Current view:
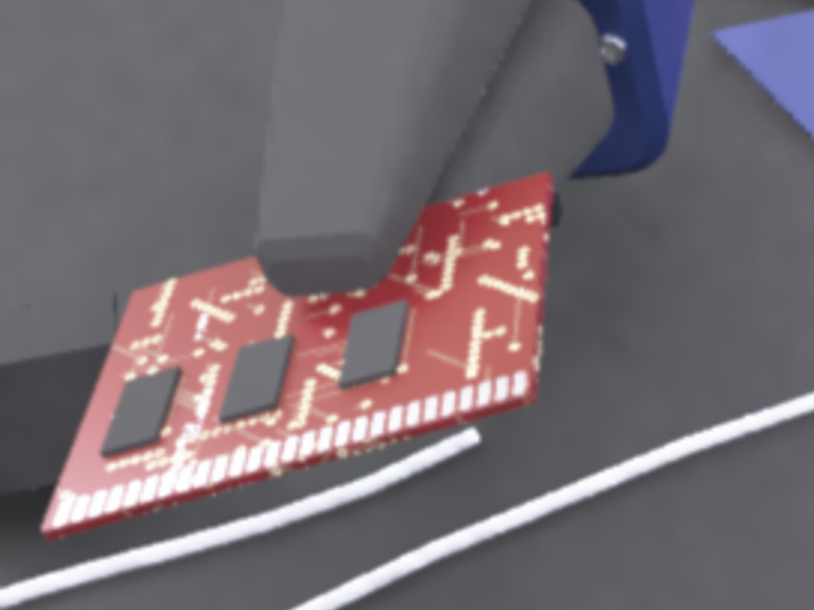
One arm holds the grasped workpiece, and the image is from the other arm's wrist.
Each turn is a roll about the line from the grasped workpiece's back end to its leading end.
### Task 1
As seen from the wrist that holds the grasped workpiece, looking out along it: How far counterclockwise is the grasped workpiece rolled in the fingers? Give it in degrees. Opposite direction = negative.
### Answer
-10
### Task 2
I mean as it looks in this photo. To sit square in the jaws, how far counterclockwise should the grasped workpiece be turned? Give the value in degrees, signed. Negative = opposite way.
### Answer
-10
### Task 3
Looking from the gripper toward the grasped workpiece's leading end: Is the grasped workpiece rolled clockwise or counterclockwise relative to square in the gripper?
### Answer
clockwise
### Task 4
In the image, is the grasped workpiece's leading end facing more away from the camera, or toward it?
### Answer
toward
